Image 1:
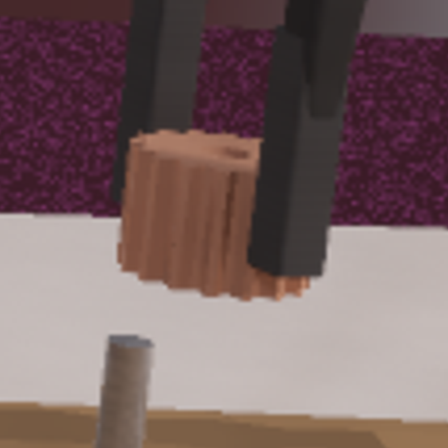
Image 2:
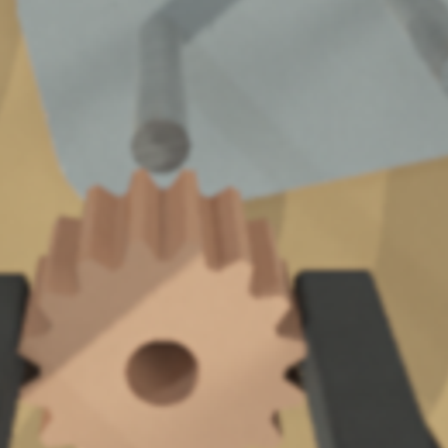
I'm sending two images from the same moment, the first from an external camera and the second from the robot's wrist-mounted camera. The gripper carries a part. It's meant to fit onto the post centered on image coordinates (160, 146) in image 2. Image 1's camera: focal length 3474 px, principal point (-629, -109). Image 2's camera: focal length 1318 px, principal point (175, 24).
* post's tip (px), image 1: (130, 341)
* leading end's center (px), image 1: (211, 274)
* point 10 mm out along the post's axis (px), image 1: (138, 272)
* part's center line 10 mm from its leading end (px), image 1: (220, 206)
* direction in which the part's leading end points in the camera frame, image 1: [-0.08, 0.98, 0.16]
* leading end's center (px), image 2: (161, 286)
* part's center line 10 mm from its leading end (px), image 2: (162, 332)
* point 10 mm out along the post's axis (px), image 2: (161, 180)
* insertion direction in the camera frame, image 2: [-0.01, -0.26, 0.97]
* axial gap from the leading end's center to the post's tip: 9.4 mm
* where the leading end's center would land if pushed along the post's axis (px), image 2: (161, 248)
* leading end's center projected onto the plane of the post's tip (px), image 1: (204, 338)
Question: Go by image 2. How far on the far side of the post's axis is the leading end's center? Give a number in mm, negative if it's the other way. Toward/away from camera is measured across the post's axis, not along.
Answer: 12.2
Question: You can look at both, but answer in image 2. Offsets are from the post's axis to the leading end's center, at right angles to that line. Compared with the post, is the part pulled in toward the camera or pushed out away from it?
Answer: Pushed out
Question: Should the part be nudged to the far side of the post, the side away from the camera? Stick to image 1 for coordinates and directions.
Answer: No
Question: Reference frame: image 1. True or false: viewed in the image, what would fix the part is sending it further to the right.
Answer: False
